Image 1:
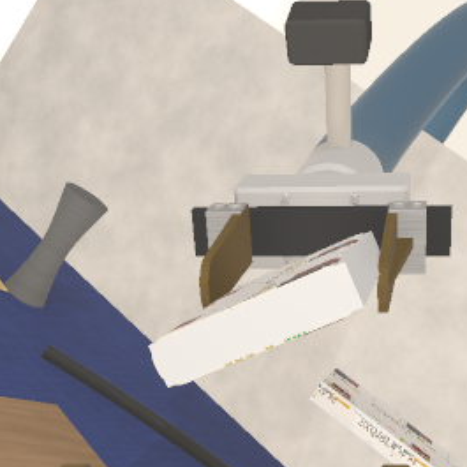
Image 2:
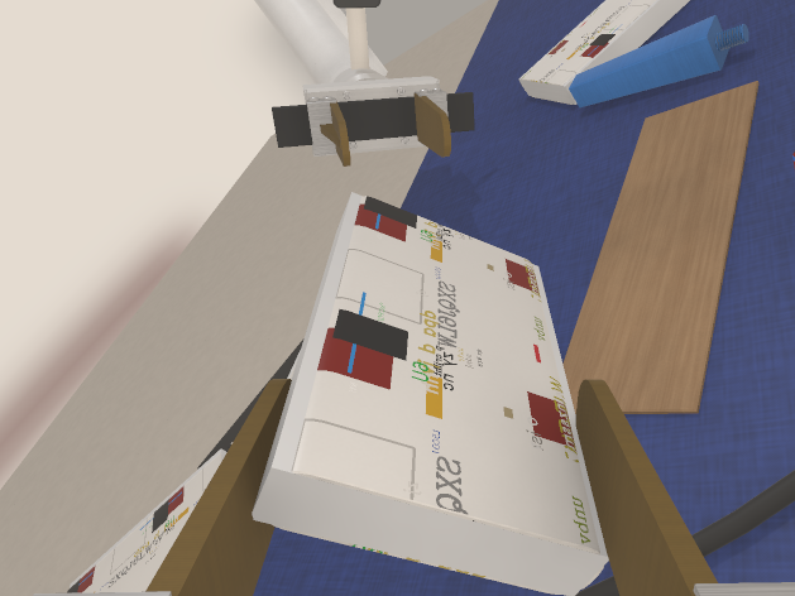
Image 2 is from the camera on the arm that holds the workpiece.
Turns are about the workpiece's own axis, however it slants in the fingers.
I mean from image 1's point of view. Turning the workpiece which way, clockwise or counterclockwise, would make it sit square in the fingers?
clockwise

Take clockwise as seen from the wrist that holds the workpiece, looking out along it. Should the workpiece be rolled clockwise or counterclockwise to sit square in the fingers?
counterclockwise
